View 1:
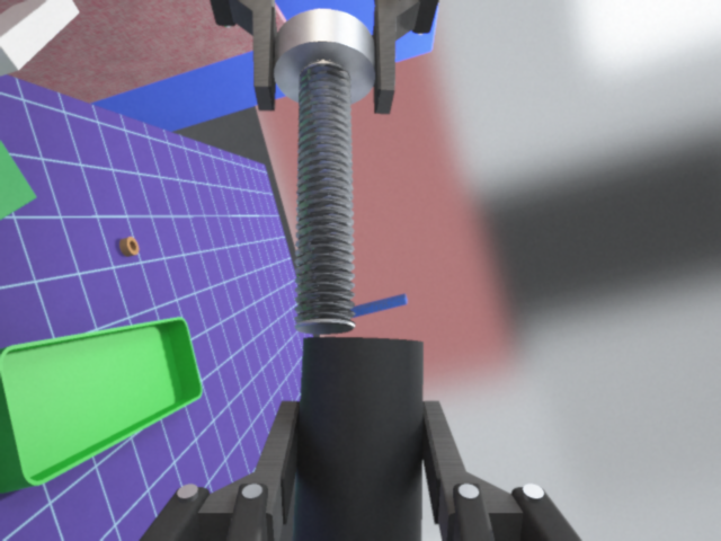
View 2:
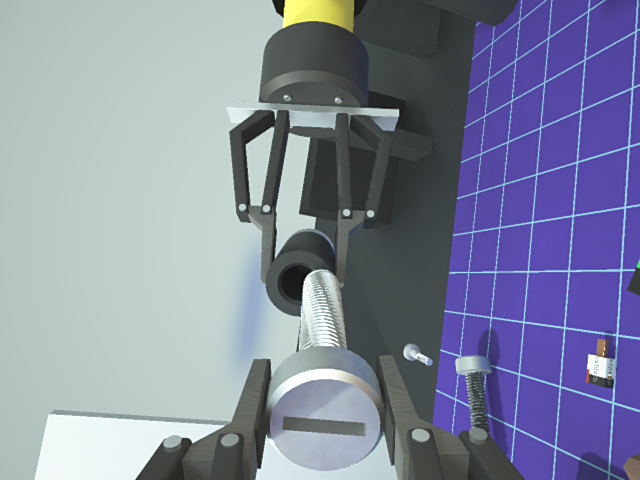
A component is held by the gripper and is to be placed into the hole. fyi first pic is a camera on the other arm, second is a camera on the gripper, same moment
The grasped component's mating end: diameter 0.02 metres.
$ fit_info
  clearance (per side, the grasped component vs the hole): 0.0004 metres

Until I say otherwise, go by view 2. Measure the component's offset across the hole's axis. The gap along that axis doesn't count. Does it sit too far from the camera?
No.
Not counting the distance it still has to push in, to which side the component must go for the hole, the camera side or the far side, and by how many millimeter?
To the far side, 2.9 mm.
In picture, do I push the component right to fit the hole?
No
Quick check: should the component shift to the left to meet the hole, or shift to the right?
It should shift to the left.
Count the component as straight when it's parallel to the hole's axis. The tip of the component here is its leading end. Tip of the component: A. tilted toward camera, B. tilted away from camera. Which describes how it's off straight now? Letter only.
A
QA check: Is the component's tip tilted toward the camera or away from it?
The tip is tilted 6° toward the camera.
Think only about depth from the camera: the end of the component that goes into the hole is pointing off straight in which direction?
Toward the camera
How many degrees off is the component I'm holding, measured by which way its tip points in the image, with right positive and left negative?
-4°
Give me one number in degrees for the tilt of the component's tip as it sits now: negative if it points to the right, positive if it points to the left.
+4°
